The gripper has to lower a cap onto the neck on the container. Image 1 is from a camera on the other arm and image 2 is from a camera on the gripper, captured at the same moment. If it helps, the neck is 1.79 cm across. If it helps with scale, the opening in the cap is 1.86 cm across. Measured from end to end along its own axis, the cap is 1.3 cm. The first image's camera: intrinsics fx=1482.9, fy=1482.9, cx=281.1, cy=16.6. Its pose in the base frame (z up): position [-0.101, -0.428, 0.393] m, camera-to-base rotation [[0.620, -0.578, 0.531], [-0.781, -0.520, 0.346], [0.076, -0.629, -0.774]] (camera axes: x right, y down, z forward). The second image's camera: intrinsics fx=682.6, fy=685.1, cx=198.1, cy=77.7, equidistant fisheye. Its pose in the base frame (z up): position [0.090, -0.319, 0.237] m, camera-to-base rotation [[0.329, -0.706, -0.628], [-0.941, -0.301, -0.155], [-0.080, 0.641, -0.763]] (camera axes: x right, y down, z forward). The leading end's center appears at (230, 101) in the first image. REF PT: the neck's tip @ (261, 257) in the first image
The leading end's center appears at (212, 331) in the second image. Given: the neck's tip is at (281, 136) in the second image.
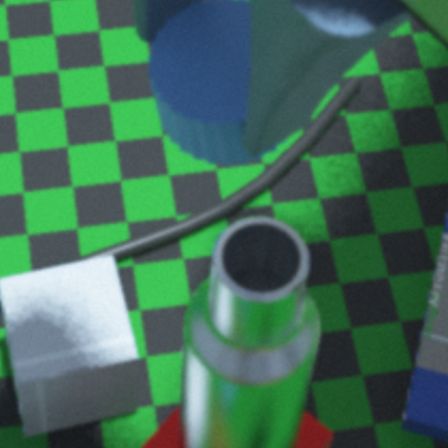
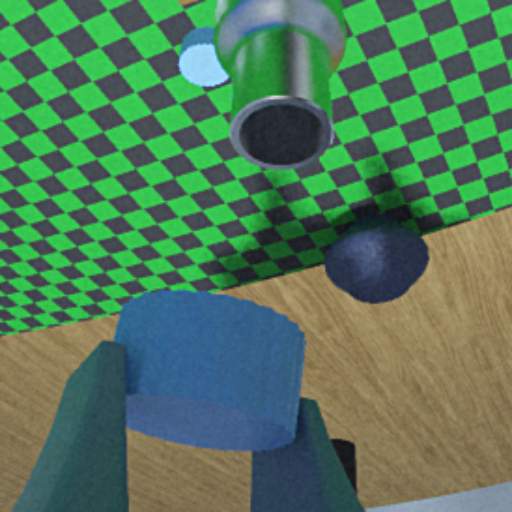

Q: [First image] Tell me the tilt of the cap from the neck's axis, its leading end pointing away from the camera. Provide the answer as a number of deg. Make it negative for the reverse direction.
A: +5.1

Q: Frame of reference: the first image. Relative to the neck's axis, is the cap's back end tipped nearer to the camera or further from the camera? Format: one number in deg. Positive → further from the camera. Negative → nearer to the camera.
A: -5.1

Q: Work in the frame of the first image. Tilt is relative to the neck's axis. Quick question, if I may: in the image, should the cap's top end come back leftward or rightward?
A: It should come back 7.1° rightward.

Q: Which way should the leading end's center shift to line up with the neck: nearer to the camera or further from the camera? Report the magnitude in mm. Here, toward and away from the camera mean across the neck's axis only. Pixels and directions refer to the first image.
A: nearer, 5.5 mm

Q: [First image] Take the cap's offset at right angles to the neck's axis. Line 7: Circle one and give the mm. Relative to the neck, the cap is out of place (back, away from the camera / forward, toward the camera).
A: Back, away from the camera, 5.5 mm
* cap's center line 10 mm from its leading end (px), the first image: (225, 68)
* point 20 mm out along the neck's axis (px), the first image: (268, 199)
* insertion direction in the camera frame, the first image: [-0.08, 0.63, 0.77]
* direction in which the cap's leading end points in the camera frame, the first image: [0.05, 0.57, 0.82]
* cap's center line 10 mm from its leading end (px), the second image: (198, 404)
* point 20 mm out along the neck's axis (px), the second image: (282, 229)
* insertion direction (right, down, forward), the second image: [0.08, -0.64, 0.76]
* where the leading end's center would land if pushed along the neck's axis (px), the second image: (228, 119)
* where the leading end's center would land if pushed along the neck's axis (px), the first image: (220, 226)
